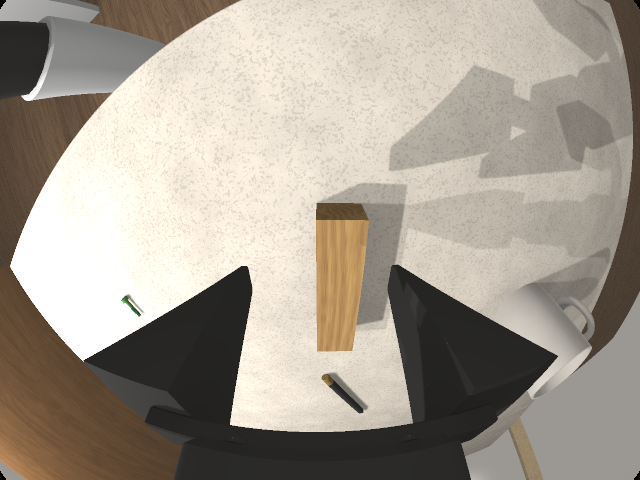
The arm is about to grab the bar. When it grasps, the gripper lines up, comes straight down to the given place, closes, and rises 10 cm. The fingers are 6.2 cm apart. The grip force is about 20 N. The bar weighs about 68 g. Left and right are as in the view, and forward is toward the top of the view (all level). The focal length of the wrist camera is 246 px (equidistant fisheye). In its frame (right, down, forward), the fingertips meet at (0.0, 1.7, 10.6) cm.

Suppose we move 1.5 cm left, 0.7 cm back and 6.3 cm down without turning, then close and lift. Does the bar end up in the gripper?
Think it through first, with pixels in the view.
Open fingertips: (253, 229) and (343, 228)
Their height above the table: 1.1 cm
Way in: a finger hits the bar at (346, 234).
Answer: No.

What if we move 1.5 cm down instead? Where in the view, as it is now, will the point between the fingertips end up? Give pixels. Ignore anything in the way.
(319, 259)

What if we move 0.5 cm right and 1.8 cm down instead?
(329, 256)

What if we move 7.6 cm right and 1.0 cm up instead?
(481, 285)

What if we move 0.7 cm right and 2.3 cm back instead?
(333, 314)
